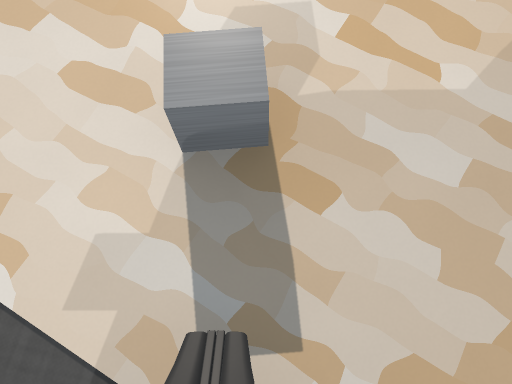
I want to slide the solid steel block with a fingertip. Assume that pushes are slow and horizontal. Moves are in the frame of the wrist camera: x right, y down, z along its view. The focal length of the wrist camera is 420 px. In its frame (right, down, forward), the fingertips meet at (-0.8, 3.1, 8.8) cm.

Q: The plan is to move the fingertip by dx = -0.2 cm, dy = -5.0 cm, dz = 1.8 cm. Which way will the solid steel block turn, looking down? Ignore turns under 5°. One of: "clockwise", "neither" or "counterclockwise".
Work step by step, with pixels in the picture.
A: The push goes from (217, 341) to (217, 118).
In the picture, it goes mostly up.
The center of mass is at (219, 93).
The push's line passes through the center of mass.
Pushing up, through the center of mass, slides it with almost no turn.
Answer: neither
